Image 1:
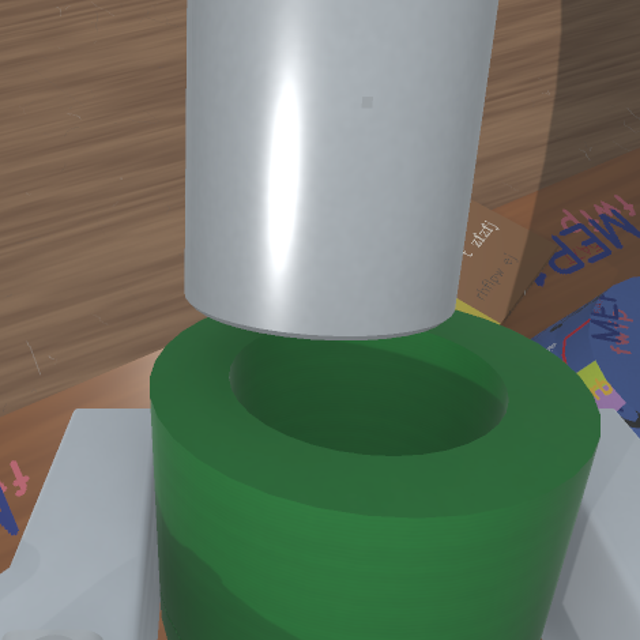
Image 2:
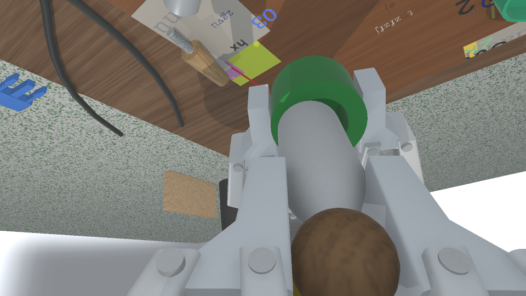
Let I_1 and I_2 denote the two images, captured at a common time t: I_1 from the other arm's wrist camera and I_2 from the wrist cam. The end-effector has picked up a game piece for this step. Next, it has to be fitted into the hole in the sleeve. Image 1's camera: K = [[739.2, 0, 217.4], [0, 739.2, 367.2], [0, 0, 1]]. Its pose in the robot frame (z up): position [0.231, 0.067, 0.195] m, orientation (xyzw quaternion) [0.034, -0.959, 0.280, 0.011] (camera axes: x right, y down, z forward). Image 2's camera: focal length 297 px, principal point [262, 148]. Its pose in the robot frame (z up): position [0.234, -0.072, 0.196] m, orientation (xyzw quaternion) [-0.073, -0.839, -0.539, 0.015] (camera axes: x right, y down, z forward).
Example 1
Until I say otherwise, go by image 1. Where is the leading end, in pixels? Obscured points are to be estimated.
[316, 300]
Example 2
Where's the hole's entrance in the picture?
[364, 377]
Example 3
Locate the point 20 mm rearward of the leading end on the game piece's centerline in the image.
[335, 49]
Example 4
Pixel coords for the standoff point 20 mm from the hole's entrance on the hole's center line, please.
[390, 141]
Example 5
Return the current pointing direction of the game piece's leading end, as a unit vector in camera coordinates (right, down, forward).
[-0.02, 0.94, 0.35]
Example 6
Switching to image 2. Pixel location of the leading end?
[308, 129]
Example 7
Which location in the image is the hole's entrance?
[318, 125]
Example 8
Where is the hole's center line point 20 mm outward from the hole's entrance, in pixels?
[325, 157]
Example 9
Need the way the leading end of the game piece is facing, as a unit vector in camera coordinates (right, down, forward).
[0.02, -0.48, 0.88]
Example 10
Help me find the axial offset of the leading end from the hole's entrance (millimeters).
6.0 mm
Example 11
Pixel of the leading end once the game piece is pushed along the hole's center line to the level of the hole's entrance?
[306, 120]
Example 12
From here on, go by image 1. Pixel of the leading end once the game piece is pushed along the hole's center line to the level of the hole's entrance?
[312, 361]
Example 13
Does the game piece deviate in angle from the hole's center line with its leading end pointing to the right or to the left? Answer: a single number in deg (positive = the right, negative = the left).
0
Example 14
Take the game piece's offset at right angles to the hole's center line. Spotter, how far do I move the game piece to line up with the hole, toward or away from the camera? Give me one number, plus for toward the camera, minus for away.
+2.0 mm
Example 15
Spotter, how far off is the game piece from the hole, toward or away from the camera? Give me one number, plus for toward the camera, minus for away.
-2.0 mm
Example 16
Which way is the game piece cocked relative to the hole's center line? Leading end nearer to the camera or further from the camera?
Nearer
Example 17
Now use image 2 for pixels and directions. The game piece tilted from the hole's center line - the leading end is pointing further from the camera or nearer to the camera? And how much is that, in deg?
Further, 8°
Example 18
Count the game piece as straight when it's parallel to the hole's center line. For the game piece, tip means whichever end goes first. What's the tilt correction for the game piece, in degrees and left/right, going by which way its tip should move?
2° right
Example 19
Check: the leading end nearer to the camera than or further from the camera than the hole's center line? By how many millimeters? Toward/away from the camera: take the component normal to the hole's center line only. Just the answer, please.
Nearer, 3.2 mm
